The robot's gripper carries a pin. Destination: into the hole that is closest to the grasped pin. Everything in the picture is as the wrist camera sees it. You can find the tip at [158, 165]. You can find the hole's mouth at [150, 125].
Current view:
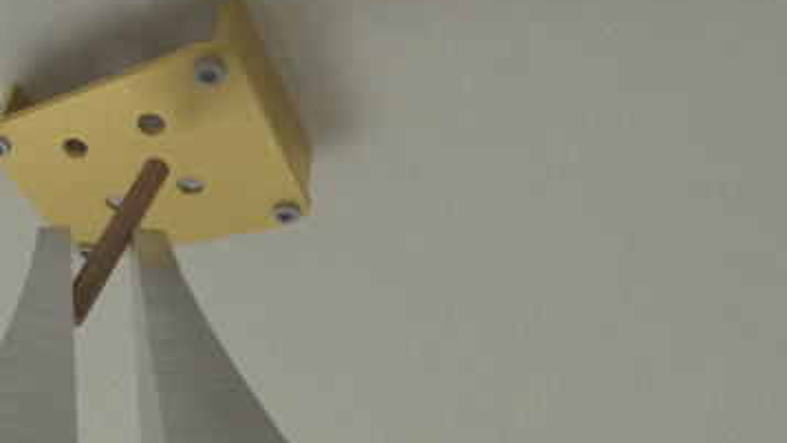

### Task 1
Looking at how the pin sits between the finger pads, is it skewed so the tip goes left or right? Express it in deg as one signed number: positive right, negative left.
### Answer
26
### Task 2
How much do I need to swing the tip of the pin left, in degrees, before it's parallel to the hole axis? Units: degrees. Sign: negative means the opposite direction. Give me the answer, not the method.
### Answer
12
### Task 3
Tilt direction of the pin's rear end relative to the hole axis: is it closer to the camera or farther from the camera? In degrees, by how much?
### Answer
farther, 1°
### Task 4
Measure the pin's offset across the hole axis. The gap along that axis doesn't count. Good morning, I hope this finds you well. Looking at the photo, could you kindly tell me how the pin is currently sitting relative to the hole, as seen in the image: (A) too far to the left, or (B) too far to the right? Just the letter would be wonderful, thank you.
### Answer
B
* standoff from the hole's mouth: 11.2 mm
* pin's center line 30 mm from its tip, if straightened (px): [128, 278]
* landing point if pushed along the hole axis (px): [168, 129]
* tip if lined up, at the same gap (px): [140, 161]
